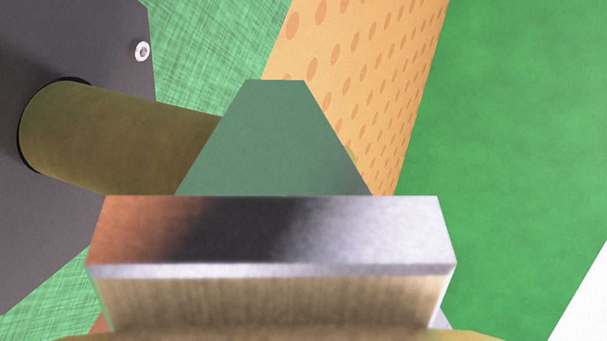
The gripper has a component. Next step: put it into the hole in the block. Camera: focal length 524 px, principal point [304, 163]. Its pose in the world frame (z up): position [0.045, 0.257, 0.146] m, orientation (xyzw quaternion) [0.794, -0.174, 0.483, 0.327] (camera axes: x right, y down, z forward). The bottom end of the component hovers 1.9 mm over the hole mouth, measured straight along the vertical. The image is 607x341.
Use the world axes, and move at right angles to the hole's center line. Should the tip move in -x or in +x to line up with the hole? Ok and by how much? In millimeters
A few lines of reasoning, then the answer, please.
Move down in the image ≈ -0.4 mm, along [-0.81, -0.59, 0.00]
Move away from the camera ≈ 1.3 mm, along [0.59, -0.81, 0.00]
x: -0.4 × -0.81 + 1.3 × 0.59 = 1.1 mm
Answer: 1.1 mm +x
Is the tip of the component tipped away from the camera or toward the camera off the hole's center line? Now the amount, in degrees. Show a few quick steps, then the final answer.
If it were straight, the component would be seen about 47° from end-on
It's seen about 41° from end-on
Its rear end leans 47 - 41 = 6° toward the camera, so its tip points away from the camera
Answer: 6° away
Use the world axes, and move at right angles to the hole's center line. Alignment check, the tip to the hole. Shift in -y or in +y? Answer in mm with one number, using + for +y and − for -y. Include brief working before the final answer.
Move down in the image ≈ -0.4 mm, along [-0.81, -0.59, 0.00]
Move away from the camera ≈ 1.3 mm, along [0.59, -0.81, 0.00]
y: -0.4 × -0.59 + 1.3 × -0.81 = -0.8 mm
Answer: -0.8
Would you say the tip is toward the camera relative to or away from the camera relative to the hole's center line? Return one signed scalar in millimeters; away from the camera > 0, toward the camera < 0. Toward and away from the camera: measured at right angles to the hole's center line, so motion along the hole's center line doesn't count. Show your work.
Tip at [63, 129], hole at [62, 126]
Gap along the axis ≈ 1.9 mm
Pushed straight in, it lands at [58, 126]
Its miss has a component of 4.0 px toward the camera
Scale that way ≈ 3.11 px/mm
Offset = 4.0 / 3.11 = 1.3 mm
Answer: -1.3
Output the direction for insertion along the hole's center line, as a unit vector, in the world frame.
[0.00, 0.00, -1.00]
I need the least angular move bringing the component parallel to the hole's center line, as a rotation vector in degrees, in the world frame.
[9, -1, 0]
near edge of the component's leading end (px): [23, 111]
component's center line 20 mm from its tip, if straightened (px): [128, 158]
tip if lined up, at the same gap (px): [68, 129]
